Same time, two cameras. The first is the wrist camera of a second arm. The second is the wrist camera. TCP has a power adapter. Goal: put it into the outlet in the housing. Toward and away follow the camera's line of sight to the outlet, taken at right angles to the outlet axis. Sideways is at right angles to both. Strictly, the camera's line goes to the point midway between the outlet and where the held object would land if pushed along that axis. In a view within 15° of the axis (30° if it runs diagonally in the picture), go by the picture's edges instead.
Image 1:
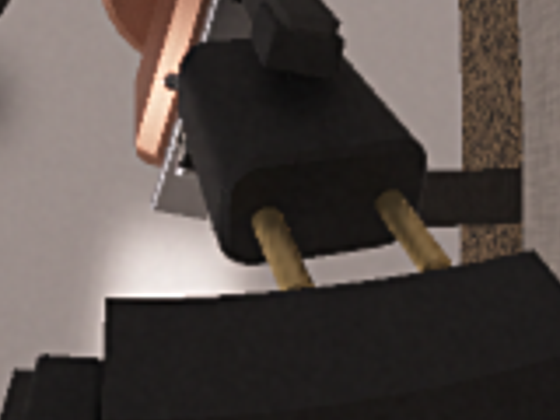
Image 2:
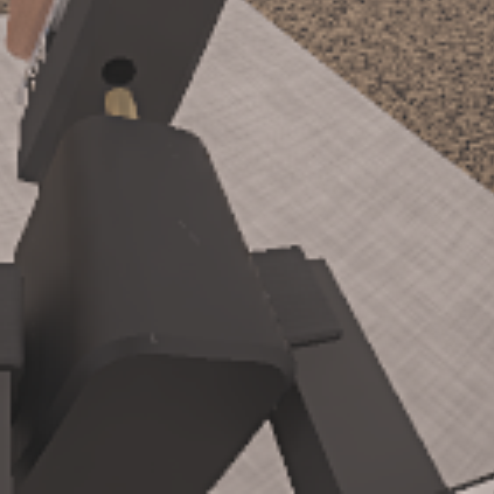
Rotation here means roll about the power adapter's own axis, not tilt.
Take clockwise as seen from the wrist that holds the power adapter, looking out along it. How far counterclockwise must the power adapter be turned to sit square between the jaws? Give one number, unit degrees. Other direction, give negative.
15
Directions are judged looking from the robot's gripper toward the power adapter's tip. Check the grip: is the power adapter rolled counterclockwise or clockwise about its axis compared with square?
Clockwise
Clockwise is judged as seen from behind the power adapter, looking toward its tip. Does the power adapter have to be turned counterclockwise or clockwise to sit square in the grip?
Counterclockwise
